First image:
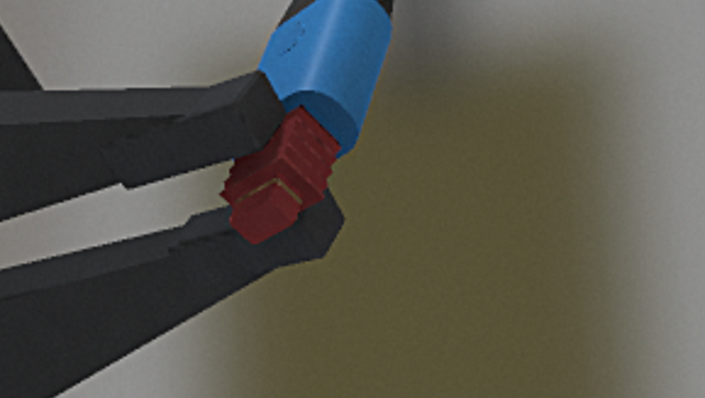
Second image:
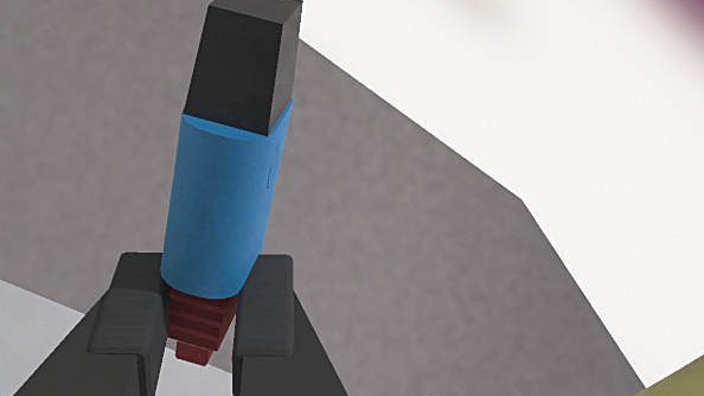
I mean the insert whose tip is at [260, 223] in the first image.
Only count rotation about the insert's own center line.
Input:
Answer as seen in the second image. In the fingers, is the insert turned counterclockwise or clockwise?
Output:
Clockwise
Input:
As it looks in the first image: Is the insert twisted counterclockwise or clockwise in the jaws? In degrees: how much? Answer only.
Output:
12° counterclockwise
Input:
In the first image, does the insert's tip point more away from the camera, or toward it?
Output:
Toward
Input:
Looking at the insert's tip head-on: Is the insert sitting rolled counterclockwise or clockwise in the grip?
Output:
Counterclockwise
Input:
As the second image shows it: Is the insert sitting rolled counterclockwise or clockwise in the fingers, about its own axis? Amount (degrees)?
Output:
12° clockwise
